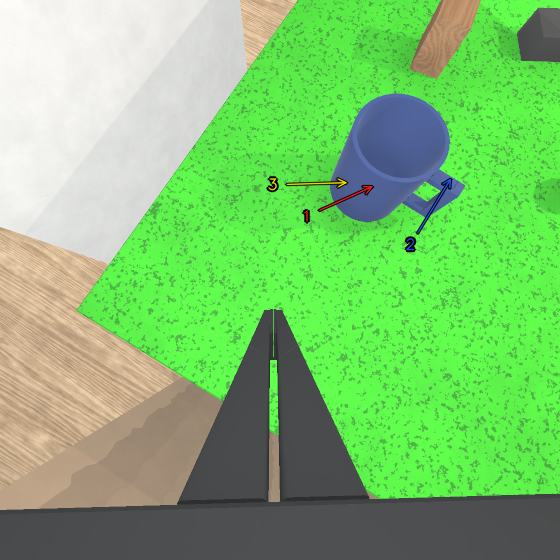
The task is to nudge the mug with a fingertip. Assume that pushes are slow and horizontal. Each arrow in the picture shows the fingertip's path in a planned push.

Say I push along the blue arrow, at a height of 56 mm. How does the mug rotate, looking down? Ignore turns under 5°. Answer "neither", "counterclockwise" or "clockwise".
counterclockwise

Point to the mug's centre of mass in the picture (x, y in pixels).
(383, 173)
